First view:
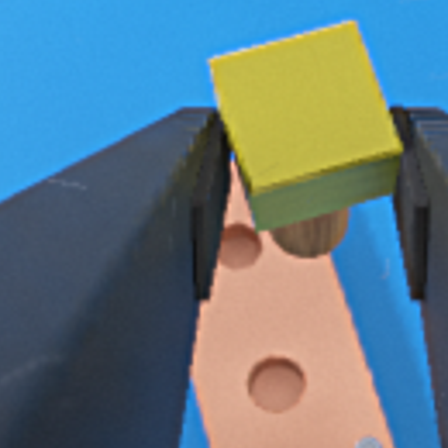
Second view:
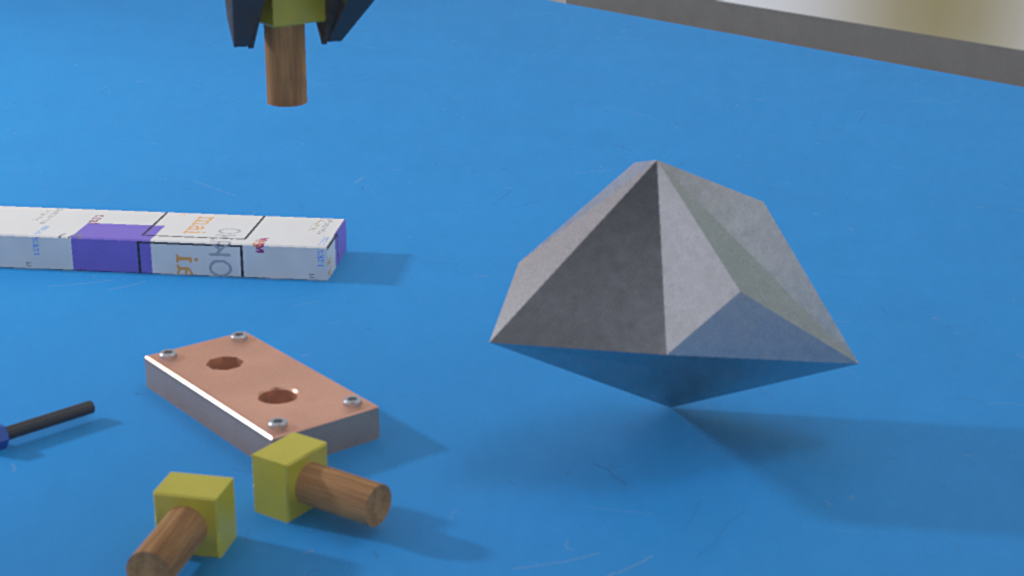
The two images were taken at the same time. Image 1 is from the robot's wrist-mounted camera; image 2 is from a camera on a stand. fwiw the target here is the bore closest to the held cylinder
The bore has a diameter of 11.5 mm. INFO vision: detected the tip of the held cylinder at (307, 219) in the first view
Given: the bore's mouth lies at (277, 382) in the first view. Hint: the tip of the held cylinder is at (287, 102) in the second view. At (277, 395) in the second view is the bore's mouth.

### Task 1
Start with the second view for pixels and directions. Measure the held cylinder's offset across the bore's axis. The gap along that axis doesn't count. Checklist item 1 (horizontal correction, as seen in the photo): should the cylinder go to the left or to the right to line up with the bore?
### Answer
Left
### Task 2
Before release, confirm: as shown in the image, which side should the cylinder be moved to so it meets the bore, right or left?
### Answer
Left
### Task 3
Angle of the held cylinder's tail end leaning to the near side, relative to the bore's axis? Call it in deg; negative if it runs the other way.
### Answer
+2
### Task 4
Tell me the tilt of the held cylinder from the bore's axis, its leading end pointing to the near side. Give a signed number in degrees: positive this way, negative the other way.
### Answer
-2
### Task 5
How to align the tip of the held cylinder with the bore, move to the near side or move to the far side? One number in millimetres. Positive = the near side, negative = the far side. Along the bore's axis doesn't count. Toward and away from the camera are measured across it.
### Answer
+2.8
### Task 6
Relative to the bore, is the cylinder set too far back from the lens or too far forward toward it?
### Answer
Too far back from the lens, 2.8 mm.
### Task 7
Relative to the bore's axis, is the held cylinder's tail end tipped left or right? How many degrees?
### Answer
0°
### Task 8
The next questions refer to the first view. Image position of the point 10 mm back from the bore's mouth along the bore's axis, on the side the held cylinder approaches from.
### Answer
(275, 370)
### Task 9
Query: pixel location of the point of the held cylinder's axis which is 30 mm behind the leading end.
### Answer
(304, 124)
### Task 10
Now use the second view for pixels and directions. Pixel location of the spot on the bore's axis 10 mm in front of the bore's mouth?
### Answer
(276, 364)
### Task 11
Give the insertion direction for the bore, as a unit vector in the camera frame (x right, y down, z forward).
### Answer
[-0.01, 0.94, 0.33]
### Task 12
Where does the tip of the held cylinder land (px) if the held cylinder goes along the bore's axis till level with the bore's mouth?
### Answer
(298, 390)
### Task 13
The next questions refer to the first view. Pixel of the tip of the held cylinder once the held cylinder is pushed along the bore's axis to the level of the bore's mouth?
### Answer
(308, 376)
